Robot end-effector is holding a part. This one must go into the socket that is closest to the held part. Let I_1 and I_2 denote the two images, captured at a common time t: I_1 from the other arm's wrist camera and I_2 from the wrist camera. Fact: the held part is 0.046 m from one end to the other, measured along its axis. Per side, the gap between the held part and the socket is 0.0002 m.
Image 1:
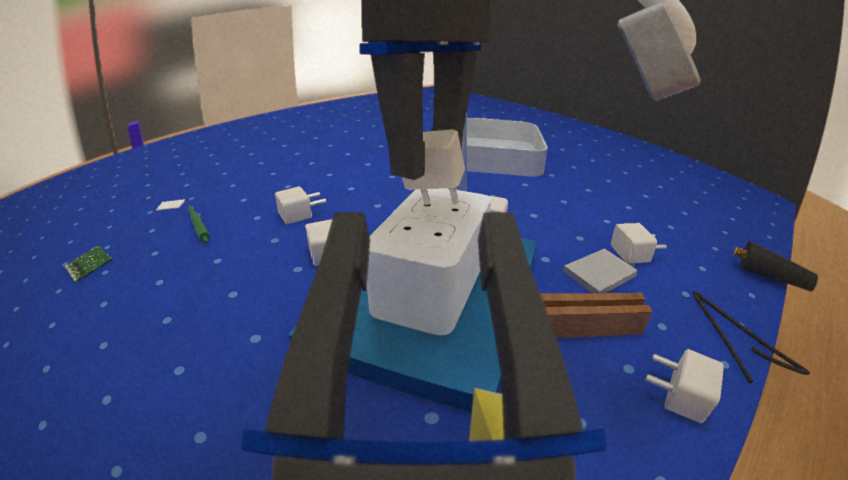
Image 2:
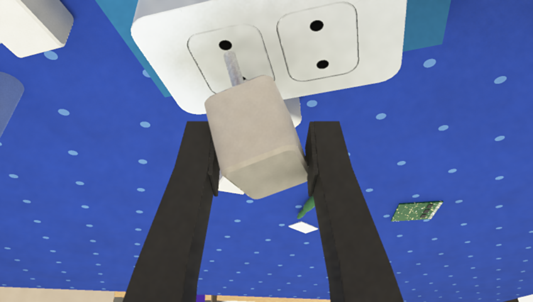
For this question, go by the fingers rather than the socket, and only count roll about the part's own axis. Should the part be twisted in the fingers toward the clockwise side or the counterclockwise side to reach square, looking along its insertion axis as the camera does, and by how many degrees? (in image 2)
the clockwise side, 16 degrees
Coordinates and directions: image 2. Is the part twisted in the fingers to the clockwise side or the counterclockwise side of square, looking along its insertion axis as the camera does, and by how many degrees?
the counterclockwise side, 16 degrees
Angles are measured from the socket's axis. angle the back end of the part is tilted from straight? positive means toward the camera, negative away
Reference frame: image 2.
-6°
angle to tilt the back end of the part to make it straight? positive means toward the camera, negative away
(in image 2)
+6°
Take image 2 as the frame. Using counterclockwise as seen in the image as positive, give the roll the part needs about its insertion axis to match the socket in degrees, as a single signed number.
-3
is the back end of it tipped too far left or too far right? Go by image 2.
right
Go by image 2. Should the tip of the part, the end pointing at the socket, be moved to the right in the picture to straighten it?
Yes
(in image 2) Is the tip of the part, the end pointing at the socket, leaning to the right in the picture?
No
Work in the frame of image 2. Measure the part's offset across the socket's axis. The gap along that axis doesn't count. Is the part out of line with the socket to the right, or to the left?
right
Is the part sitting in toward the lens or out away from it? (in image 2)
in
